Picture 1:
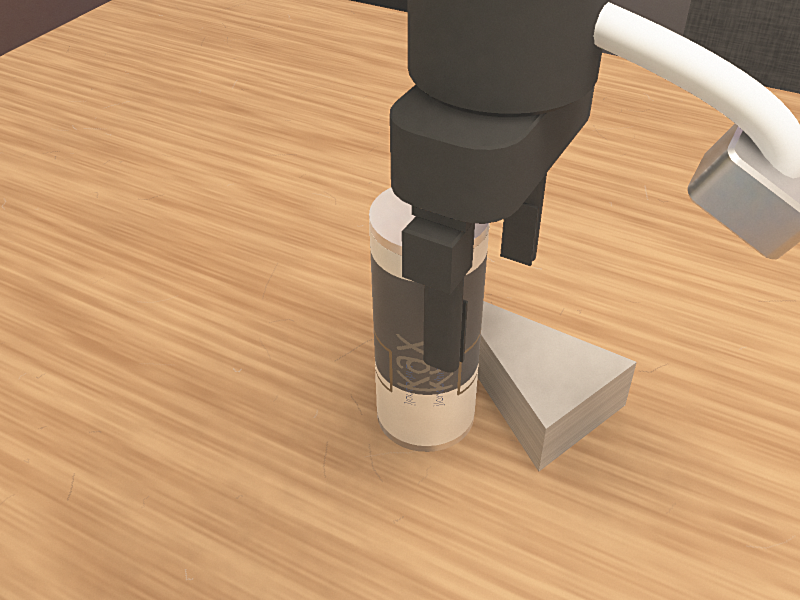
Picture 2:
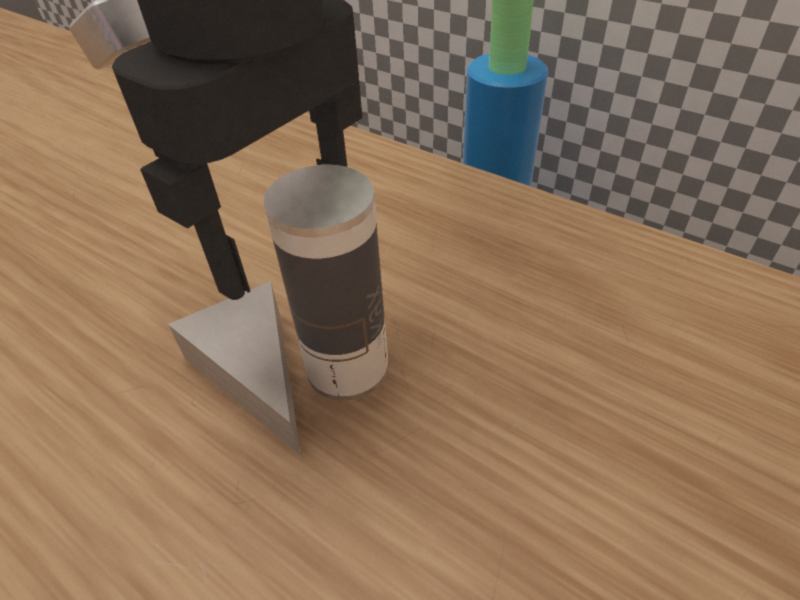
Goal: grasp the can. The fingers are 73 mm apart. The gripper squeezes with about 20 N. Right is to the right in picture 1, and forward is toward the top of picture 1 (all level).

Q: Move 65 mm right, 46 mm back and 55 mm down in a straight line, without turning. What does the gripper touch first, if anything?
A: Nothing
